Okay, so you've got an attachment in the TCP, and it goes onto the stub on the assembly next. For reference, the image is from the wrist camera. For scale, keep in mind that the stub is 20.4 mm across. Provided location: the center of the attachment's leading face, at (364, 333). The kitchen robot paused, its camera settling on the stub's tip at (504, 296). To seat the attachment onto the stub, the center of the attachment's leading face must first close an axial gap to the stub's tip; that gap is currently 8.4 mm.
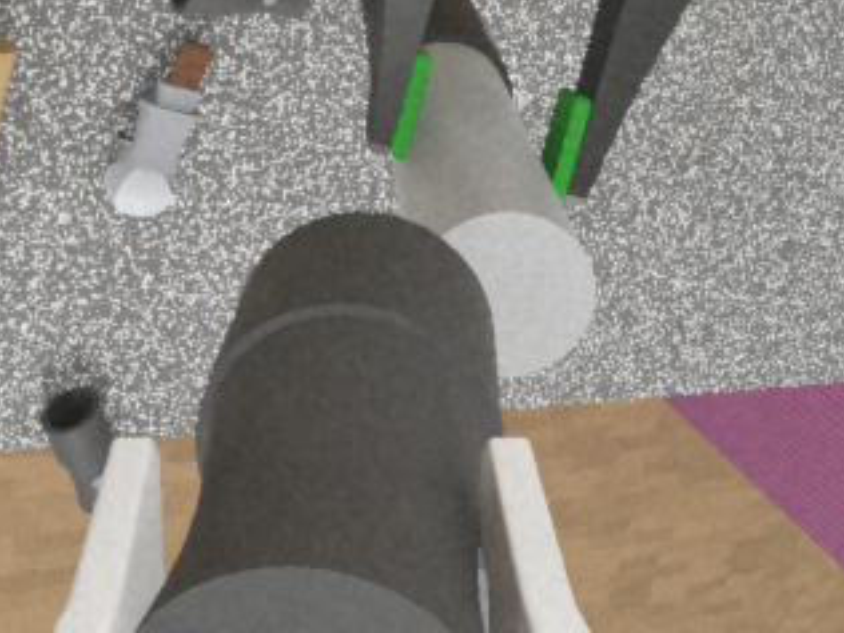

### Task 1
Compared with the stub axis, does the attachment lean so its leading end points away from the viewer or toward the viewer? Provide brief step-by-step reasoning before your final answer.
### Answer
Leading end at (364, 333)
30 mm back along its center line: (339, 505)
If it were straight, that would be at (377, 526)
The difference has a component of 25.1 px toward the viewer
At about 10.88 px/mm, that's 25.1 / 10.88 = 2.3 mm
Its rear end leans asin(2.3 / 30) = 4° that way, so its leading end points away from the viewer
Answer: away
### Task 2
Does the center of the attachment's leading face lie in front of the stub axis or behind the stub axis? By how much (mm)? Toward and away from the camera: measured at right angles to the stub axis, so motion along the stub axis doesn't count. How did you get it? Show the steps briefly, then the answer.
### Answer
Leading end at (364, 333), stub at (504, 296)
Gap along the axis ≈ 8.4 mm
Pushed straight on, it lands at (361, 294)
Its miss has a component of 27.0 px toward the viewer
Scale that way ≈ 8.15 px/mm
Offset = 27.0 / 8.15 = 3.3 mm
Answer: 3.3 mm in front
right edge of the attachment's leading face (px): (492, 315)
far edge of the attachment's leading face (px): (387, 450)
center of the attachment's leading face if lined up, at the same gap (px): (516, 335)
